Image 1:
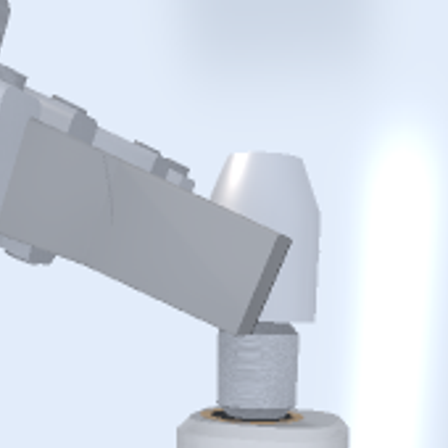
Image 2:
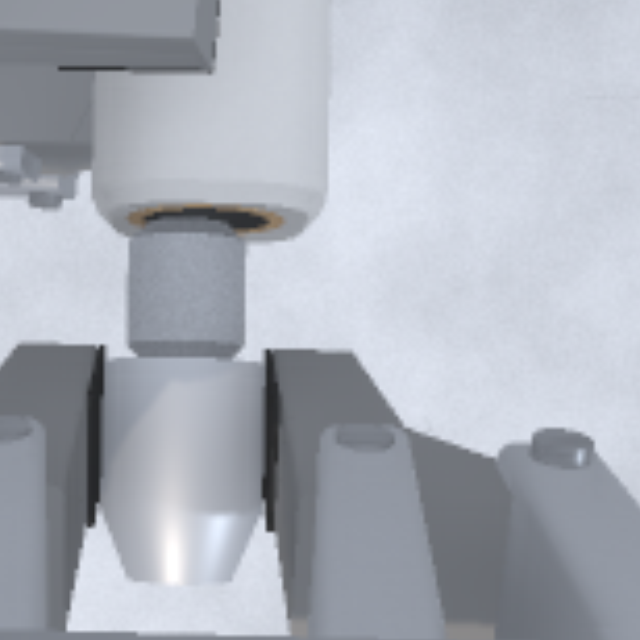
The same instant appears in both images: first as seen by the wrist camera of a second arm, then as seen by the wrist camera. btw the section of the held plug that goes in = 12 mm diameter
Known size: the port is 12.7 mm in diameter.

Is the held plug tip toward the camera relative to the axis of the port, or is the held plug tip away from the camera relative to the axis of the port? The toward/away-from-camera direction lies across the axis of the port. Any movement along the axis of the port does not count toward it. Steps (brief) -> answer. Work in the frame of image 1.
Image 1: tip at (255, 415), port at (252, 415)
Image 2: tip at (187, 225), port at (206, 220)
Let g be the gap along the axis, d the offset away from image 1's camera, and s the offset to the right in image 1
s ≈ 0.6 mm
In image 1 it looks 0.1 mm out along the axis: 0.99 g + 0.15 d = 0.1
In image 2 it looks -1.8 mm across the axis (right is positive): 0.98 d + 0.21 s = -1.8
Solving: g = 0.4 mm, d = -2.0 mm
Answer: toward
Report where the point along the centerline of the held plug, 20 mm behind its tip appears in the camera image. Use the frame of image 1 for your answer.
(260, 277)
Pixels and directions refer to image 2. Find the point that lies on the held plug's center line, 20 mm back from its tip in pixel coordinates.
(183, 422)
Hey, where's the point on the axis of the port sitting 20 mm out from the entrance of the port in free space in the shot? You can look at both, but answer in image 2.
(201, 419)
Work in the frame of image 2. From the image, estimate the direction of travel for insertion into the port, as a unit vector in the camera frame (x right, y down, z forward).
[0.02, -1.00, 0.02]
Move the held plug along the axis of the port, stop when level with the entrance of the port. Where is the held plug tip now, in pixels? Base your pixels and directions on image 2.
(188, 222)
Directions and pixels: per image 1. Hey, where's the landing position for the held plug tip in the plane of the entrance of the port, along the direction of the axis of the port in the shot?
(255, 417)
